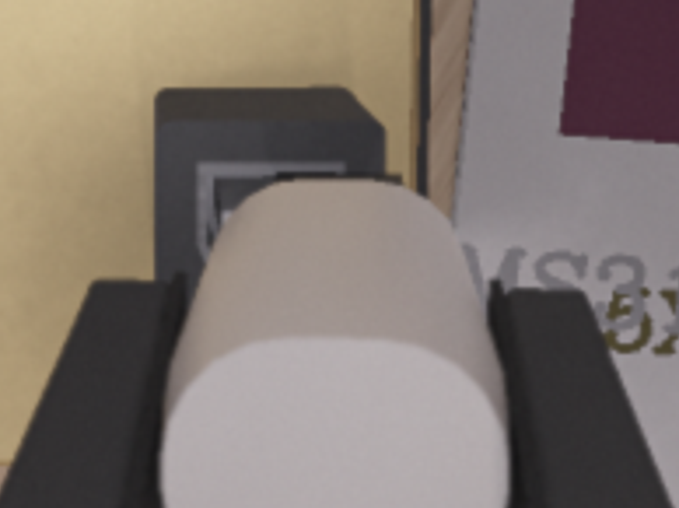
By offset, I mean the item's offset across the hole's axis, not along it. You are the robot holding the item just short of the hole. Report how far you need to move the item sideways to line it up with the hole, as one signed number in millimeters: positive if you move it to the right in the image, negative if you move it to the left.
-4.0 mm

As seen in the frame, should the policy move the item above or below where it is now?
Below

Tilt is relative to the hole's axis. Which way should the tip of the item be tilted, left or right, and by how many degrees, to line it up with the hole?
Left, 8 degrees

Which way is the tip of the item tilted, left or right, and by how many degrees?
Right, 8 degrees

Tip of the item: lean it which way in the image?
Left
